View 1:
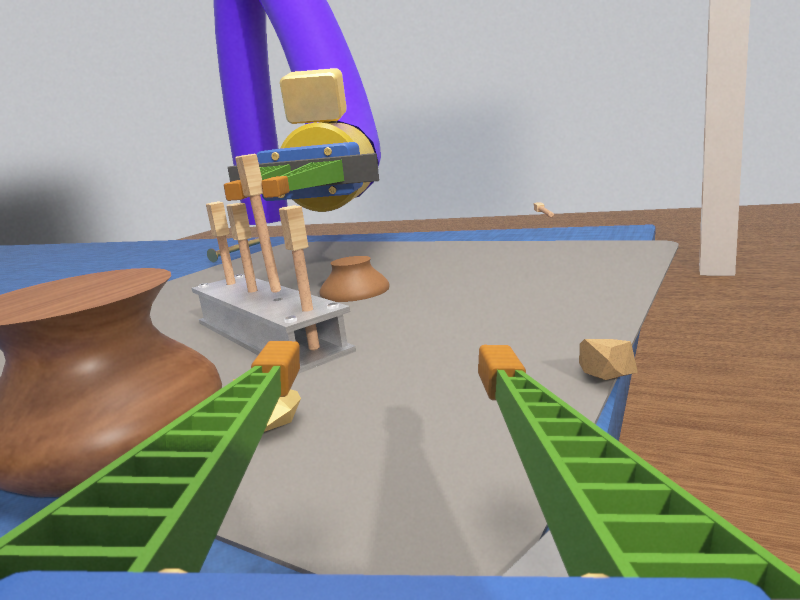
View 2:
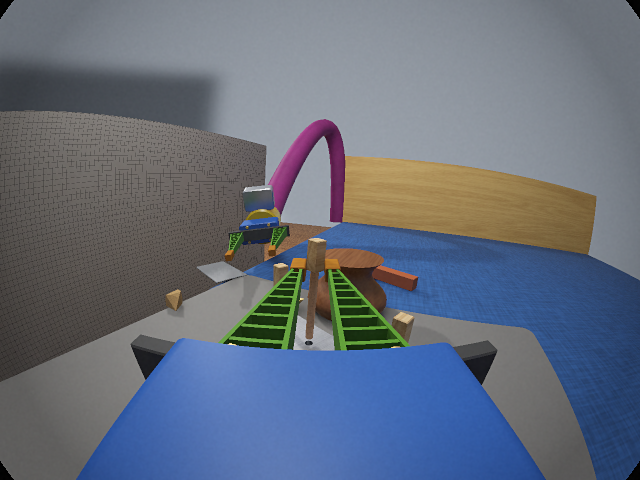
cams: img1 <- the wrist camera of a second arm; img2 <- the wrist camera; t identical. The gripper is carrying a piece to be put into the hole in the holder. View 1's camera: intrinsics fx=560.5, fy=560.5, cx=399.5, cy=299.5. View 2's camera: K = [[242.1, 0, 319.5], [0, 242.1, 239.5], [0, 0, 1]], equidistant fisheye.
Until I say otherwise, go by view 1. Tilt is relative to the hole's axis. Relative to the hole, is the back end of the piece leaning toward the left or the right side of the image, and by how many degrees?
Toward the left side, 2 degrees
